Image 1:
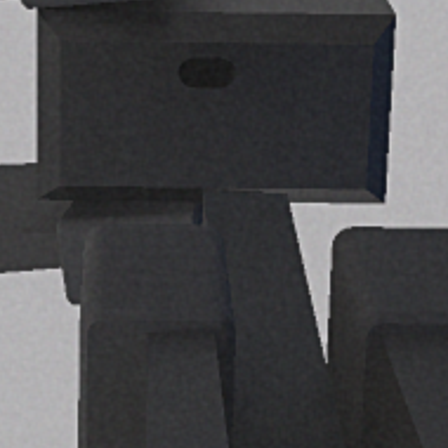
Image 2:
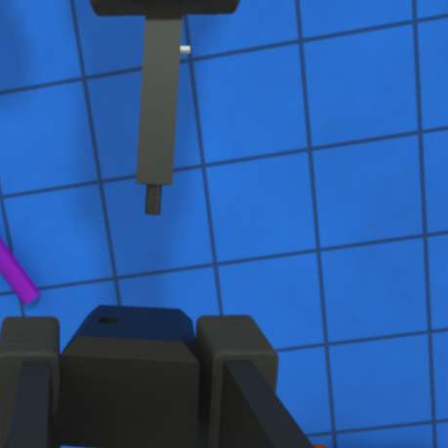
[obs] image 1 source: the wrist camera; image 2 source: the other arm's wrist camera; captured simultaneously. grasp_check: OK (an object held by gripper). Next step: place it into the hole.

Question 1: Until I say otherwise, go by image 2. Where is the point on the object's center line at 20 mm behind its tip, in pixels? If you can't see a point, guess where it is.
[159, 94]
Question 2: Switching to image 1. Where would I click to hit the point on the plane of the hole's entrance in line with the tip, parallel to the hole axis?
[229, 137]
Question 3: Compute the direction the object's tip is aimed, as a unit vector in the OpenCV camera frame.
[-0.01, -0.29, 0.96]
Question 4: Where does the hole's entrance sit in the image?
[207, 73]
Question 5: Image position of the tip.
[240, 201]
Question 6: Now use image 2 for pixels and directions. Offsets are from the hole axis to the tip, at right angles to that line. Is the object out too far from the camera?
Yes
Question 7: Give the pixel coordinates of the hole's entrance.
[108, 320]
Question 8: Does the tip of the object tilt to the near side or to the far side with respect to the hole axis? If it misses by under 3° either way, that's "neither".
neither
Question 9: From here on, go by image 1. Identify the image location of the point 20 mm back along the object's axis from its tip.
[255, 298]
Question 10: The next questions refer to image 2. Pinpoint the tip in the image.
[152, 214]
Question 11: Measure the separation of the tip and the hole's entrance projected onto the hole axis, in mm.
18
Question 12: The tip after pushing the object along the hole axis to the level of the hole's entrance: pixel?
[149, 319]
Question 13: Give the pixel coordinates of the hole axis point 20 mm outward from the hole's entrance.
[111, 201]
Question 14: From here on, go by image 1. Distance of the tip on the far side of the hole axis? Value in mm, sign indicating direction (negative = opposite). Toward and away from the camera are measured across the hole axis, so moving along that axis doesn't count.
7
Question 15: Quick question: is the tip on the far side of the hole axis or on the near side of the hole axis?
Far side
